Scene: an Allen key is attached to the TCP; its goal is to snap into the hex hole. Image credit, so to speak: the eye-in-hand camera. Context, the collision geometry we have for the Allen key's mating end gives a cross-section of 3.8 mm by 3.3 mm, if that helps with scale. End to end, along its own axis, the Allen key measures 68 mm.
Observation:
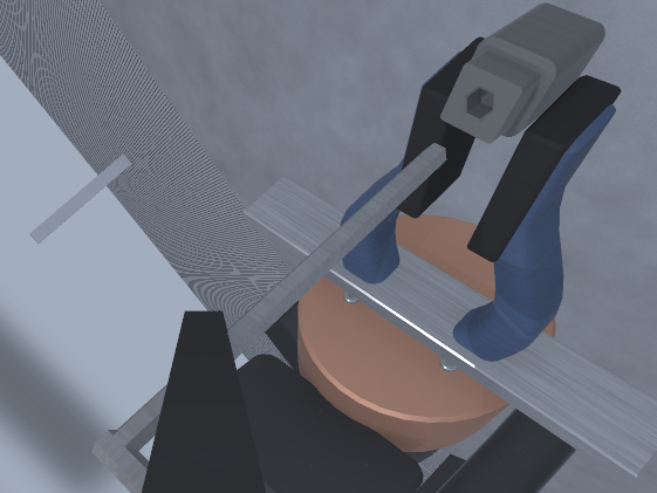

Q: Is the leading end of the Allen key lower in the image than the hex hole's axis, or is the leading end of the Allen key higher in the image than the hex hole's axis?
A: lower
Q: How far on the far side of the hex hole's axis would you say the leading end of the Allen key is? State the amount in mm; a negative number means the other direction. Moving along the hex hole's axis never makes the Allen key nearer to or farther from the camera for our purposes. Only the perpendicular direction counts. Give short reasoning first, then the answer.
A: Tip at (436, 153), hex hole at (478, 104)
Gap along the axis ≈ 5.6 mm
Pushed straight in, it lands at (455, 139)
Its miss has a component of 38.0 px to the far side
Scale that way ≈ 6.86 px/mm
Offset = 38.0 / 6.86 = 5.5 mm
Answer: 5.5
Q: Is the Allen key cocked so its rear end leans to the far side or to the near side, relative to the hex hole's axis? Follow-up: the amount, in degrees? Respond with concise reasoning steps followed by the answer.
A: If it were straight, the Allen key would be seen about 35° from end-on
It's seen about 39° from end-on
Its rear end leans 39 - 35 = 4° to the far side, so its tip points to the near side
Answer: 4° to the far side
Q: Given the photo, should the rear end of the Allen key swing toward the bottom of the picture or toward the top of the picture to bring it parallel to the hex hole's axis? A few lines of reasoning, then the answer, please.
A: Tip at (436, 153)
50 mm back along its center line: (215, 358)
If it were straight, that would be at (203, 329)
The difference has a component of 31.6 px toward the bottom of the picture
At about 8.26 px/mm, that's 31.6 / 8.26 = 3.8 mm
Its rear end leans asin(3.8 / 50) = 4° that way, so its tip points toward the top of the picture
Answer: up
